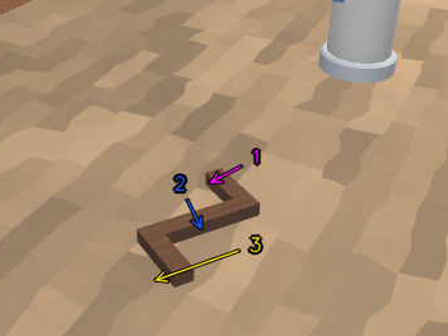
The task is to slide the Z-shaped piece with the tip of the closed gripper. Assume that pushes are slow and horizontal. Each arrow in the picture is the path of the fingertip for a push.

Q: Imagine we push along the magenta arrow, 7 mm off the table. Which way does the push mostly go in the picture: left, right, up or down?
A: left

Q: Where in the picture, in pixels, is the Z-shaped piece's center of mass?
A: [200, 221]

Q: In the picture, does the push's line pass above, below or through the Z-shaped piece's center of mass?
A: Above it

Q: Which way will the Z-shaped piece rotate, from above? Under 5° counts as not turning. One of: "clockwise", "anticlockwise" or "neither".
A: anticlockwise
